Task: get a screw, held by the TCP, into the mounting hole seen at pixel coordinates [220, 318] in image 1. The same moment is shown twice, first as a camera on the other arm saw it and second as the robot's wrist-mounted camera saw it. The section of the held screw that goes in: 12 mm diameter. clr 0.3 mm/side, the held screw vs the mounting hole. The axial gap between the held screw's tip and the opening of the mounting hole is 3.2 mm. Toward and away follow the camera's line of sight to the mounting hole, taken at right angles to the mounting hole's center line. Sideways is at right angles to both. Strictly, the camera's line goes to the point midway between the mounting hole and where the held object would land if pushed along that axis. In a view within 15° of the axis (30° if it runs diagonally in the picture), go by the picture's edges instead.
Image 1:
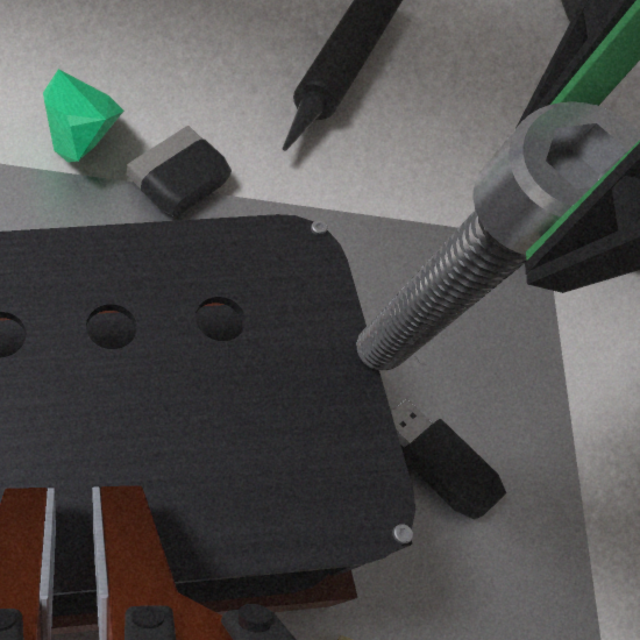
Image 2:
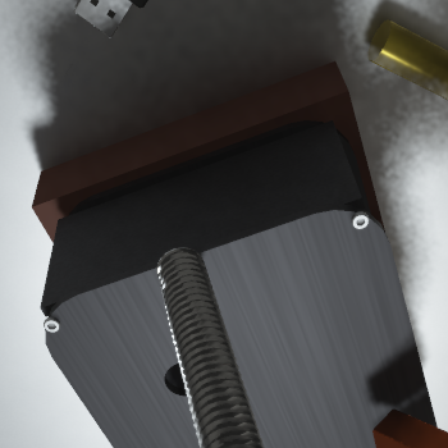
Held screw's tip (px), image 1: [380, 348]
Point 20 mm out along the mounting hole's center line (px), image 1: [239, 275]
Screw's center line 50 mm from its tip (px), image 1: [477, 257]
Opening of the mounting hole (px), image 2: [187, 379]
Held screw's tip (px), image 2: [180, 266]
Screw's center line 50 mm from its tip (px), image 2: [222, 414]
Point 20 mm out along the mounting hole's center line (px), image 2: [188, 430]
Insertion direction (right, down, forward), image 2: [-0.07, -0.67, 0.74]
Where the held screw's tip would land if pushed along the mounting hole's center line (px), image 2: [180, 259]
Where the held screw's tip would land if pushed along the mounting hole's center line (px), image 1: [374, 354]
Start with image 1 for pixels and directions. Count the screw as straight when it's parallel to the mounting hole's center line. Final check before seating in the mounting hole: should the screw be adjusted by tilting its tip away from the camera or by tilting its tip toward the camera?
It should be adjusted by tilting its tip 9° toward the camera.
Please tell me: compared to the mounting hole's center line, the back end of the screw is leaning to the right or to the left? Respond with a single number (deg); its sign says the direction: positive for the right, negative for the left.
0
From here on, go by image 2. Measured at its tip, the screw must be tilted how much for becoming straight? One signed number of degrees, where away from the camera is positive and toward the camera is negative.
+3°
